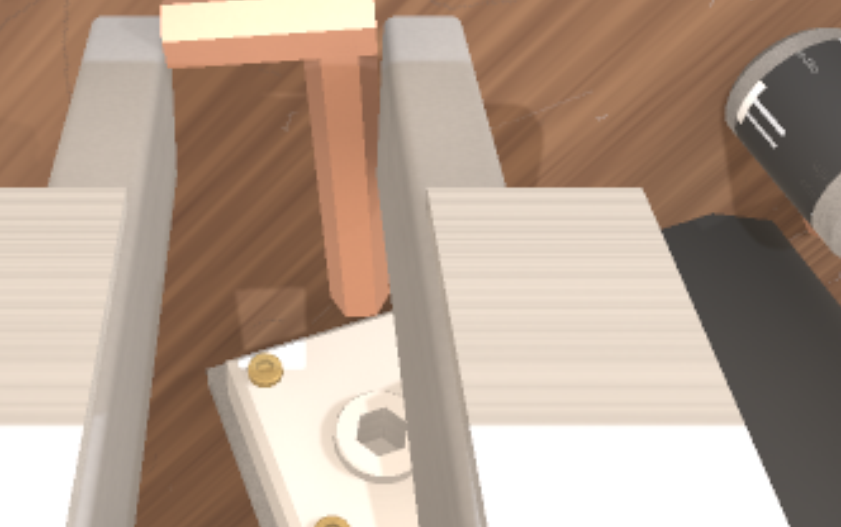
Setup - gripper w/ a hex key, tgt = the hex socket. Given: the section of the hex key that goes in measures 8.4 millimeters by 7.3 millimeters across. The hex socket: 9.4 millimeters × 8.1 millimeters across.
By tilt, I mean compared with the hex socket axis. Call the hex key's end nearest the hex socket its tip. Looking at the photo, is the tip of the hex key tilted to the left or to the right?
To the right.
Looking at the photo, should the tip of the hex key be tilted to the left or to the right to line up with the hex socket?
To the left.
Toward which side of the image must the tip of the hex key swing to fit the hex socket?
Left
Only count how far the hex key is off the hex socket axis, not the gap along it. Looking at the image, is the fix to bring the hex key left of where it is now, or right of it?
The fix is to bring it right.
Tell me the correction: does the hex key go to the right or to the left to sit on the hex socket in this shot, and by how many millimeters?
To the right, 5.3 millimeters
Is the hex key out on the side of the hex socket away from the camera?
No
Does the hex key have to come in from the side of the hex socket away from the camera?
No
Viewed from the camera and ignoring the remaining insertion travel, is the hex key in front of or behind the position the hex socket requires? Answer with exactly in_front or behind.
in_front
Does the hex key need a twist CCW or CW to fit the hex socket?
It needs a 19.7° twist CCW.
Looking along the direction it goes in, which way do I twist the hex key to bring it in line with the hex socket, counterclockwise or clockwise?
Twist it 19.7° counterclockwise.
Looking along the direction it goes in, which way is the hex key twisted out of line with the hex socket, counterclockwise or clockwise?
It's twisted 19.7° clockwise out of line.
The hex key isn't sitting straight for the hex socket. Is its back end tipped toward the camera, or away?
Toward
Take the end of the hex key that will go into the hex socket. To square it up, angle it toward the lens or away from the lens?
Toward the lens
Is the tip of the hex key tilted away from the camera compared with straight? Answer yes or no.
yes
